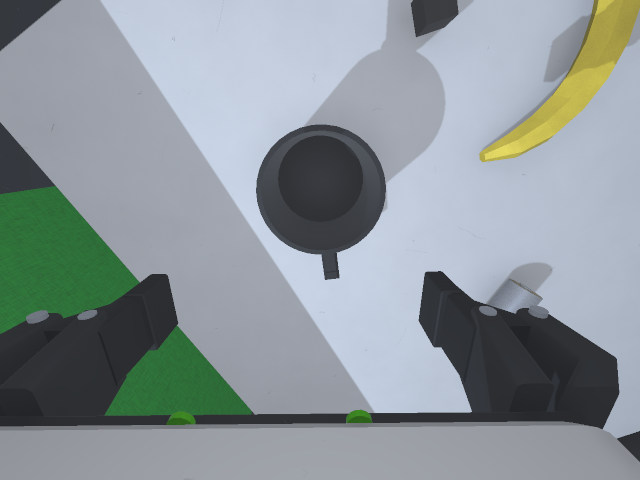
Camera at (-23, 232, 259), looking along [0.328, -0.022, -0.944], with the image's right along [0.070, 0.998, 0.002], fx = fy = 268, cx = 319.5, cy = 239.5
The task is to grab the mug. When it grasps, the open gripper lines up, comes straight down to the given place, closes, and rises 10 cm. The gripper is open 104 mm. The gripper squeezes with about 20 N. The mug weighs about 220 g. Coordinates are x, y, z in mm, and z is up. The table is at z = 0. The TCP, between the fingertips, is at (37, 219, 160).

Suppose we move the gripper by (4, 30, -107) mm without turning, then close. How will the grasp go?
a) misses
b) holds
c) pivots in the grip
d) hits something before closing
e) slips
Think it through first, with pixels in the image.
Open fingertips: (280, 230) and (410, 228)
Their height above the table: 54 mm
Way in: a finger hits the mug at (272, 224).
Answer: d

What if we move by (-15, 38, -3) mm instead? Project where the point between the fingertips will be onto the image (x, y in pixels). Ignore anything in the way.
(387, 256)

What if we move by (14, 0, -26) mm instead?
(303, 295)

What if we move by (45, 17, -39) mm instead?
(337, 326)

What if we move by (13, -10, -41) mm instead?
(288, 281)
